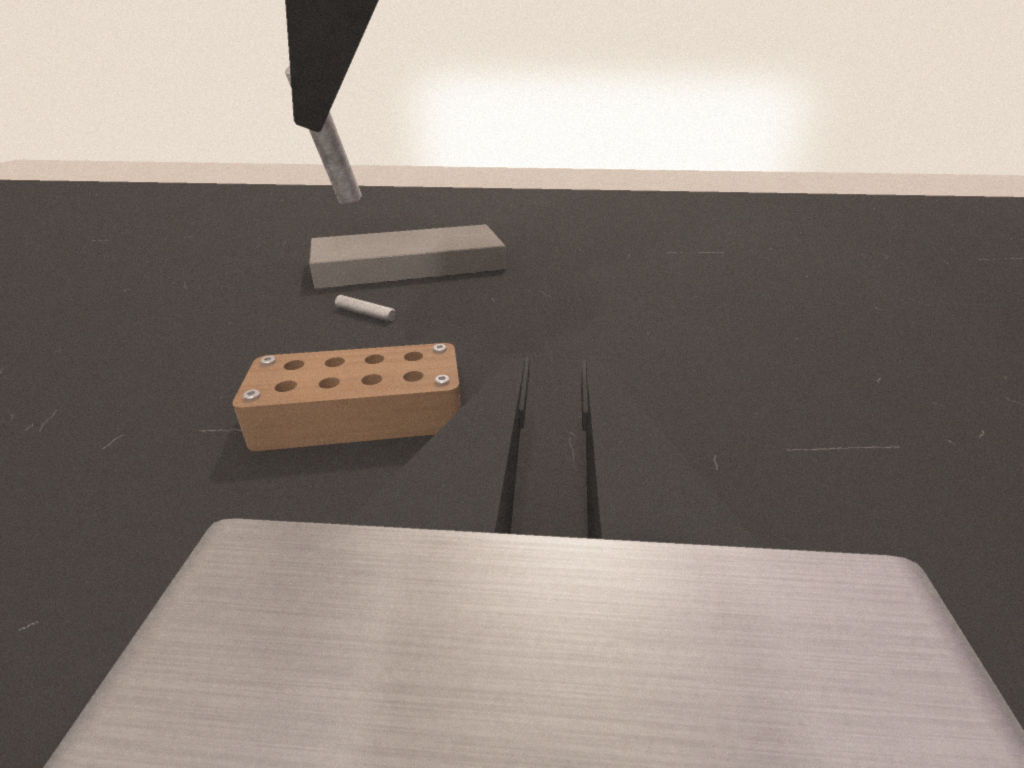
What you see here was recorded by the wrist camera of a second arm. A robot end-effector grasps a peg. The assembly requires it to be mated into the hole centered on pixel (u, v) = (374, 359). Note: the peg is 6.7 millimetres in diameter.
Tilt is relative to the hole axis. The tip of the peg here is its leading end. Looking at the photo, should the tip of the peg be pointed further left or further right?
It should be pointed further left.

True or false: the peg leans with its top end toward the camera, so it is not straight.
True

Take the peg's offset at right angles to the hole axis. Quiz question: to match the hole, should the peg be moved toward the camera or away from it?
Away from it

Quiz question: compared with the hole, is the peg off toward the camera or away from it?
Toward it
